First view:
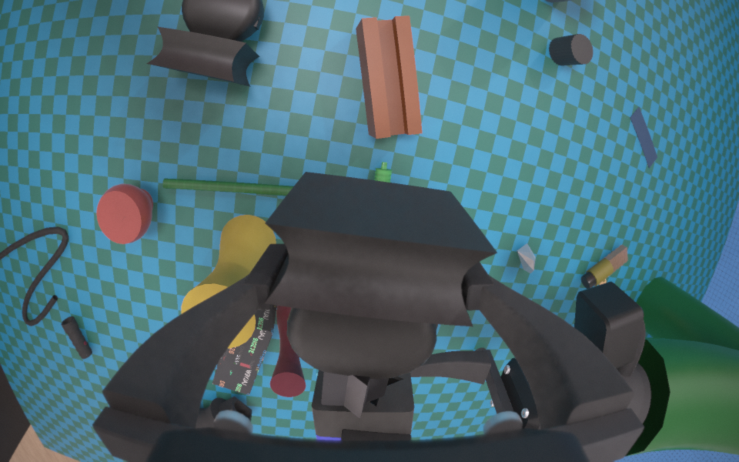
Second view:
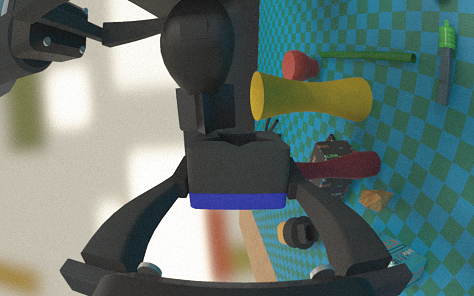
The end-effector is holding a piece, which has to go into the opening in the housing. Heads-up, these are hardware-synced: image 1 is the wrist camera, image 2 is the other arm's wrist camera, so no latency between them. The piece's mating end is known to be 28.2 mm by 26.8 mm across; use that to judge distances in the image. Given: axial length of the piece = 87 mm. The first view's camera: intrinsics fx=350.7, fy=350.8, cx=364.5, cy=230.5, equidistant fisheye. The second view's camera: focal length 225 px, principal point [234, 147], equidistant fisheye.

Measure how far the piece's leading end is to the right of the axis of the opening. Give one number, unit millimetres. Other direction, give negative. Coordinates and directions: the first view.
-6.3

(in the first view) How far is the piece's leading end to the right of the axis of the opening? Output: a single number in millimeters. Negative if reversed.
-6.3

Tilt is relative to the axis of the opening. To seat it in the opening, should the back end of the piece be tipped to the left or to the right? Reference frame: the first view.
left

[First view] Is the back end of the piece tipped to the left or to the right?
right

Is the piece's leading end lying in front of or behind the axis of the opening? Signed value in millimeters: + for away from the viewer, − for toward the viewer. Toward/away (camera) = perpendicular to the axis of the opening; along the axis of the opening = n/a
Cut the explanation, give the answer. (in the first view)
-14.8

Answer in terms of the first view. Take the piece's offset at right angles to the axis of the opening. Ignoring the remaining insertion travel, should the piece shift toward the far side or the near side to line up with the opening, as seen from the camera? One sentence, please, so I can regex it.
It should shift toward the far side.

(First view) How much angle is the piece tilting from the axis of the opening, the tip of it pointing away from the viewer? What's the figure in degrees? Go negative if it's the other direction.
+3.3

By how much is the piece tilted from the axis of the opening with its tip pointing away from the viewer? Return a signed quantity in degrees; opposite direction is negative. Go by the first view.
+3.3
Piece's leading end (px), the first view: [350, 393]
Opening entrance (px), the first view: [363, 378]
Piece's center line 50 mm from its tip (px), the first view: [365, 301]
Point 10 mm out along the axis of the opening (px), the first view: [363, 363]
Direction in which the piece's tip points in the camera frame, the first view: [-0.13, 0.92, 0.37]
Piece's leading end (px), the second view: [208, 126]
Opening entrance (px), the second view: [237, 137]
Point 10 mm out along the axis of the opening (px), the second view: [238, 117]
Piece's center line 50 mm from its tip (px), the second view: [201, 28]
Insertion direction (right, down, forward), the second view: [0.00, 0.97, 0.23]
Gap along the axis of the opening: 4.8 mm
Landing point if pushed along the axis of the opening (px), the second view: [208, 135]
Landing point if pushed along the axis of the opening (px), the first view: [350, 401]

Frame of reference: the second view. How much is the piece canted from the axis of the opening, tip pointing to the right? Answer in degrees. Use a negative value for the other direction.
+3.2

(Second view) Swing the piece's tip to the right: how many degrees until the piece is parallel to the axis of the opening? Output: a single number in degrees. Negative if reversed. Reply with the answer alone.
-3.2
